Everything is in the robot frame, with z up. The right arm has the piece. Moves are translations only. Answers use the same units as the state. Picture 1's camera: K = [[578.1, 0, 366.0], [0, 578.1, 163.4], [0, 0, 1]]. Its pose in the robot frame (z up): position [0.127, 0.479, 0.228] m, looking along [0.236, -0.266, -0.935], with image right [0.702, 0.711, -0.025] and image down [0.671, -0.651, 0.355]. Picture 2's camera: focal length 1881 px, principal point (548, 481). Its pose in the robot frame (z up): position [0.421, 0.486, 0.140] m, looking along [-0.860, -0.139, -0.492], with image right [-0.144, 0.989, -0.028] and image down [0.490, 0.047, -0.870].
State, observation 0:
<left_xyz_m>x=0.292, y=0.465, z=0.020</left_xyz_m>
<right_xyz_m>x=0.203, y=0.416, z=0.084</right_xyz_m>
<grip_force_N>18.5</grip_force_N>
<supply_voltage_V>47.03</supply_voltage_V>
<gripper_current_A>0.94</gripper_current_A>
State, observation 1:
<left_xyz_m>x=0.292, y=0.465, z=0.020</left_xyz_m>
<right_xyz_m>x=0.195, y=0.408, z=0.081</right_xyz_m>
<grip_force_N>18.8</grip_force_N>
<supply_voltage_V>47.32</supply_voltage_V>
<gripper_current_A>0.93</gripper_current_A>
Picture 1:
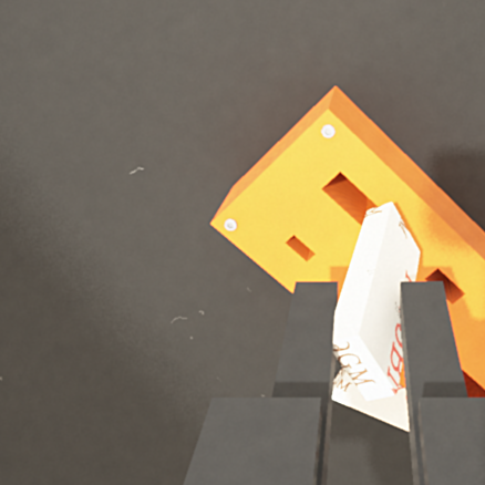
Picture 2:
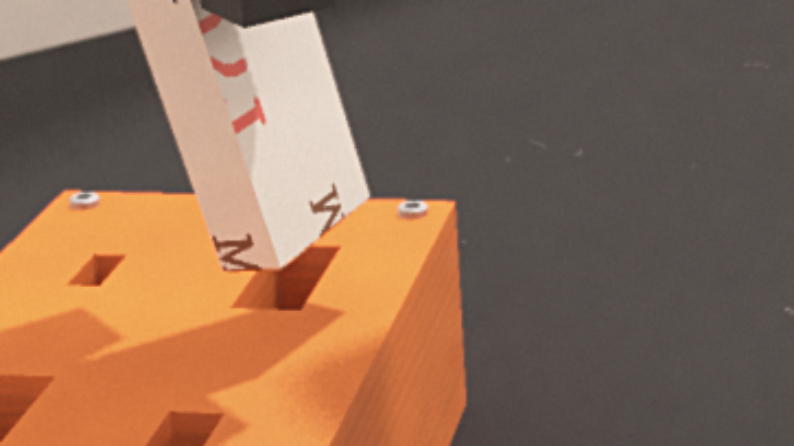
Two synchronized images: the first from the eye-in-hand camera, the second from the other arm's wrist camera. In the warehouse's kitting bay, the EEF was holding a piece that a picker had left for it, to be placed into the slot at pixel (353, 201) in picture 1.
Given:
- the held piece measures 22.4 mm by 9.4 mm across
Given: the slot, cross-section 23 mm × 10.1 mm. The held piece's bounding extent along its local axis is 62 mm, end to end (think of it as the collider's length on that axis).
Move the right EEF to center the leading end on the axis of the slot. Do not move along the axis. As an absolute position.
x=0.181, y=0.401, z=0.081
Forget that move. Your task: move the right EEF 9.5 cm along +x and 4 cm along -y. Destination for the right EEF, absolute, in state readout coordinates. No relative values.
x=0.290, y=0.368, z=0.081
